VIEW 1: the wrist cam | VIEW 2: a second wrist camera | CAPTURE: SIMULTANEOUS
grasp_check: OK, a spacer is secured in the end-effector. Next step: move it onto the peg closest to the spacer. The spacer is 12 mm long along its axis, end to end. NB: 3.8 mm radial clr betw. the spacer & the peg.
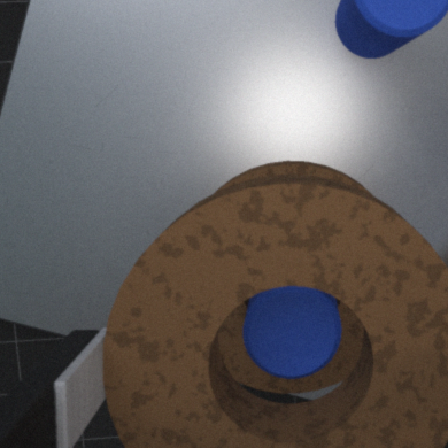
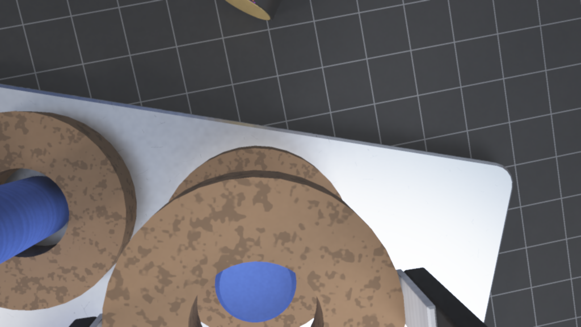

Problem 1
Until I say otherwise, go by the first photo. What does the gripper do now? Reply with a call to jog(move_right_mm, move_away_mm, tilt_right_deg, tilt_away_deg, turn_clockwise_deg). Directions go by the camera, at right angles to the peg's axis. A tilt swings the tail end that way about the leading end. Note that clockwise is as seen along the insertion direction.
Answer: jog(0.1, 2.1, 0, 0, 0)
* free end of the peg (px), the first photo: (292, 334)
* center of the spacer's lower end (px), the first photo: (291, 335)
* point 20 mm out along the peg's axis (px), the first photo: (292, 384)
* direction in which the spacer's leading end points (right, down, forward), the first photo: [-0.08, -0.12, 0.99]
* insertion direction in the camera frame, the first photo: [-0.07, -0.11, 0.99]
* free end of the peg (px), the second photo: (255, 285)
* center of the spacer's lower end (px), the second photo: (257, 302)
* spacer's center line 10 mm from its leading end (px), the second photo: (256, 322)
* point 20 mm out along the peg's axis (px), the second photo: (254, 323)
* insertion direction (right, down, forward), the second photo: [-0.07, -0.11, 0.99]
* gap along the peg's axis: 0.52 cm
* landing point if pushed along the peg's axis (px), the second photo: (257, 293)
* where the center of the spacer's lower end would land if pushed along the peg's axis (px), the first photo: (291, 324)
